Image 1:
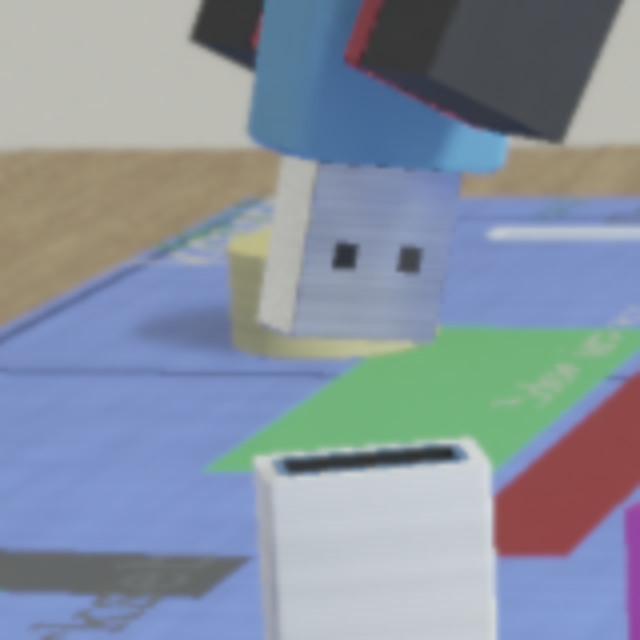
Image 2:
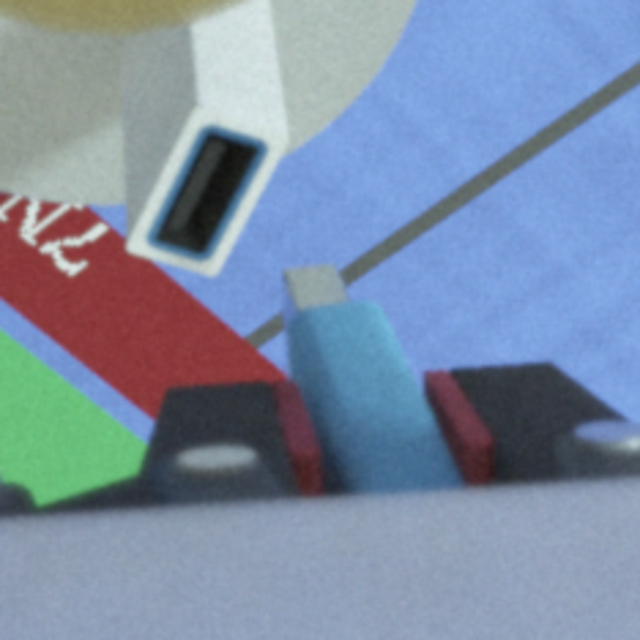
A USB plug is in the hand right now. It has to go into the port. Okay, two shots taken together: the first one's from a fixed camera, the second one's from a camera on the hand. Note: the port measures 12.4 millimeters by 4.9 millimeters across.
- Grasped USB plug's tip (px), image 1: (346, 334)
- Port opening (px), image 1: (370, 460)
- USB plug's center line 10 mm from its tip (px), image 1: (369, 187)
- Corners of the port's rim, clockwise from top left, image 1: (280, 460), (450, 445), (460, 460), (288, 475)
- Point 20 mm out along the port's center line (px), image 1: (355, 179)
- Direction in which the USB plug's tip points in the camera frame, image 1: [-0.15, 0.93, 0.34]
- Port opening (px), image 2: (206, 194)
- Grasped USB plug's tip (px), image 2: (310, 328)
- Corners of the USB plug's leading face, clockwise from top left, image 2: (280, 268), (335, 261), (340, 387), (287, 394)
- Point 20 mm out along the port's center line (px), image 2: (219, 344)
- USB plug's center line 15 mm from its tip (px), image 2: (346, 420)
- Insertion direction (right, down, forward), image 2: [-0.01, -0.62, 0.78]
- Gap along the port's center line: 11 mm
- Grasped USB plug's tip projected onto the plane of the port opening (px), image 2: (299, 247)
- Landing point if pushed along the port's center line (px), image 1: (354, 494)
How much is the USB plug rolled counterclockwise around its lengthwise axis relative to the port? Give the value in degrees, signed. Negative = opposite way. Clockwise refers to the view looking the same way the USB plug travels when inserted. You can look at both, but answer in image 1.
26
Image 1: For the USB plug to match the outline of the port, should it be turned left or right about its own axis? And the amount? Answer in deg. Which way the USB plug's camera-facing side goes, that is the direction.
26 deg left
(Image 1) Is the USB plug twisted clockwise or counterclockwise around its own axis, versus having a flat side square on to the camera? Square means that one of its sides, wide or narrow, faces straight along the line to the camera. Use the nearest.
Counterclockwise
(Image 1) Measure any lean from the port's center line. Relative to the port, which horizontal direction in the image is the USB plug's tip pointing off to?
Left
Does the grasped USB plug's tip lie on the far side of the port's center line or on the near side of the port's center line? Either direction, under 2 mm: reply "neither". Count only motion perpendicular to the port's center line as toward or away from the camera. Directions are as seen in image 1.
Near side
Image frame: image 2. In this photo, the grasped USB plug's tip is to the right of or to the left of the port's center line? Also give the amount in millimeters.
7 mm right
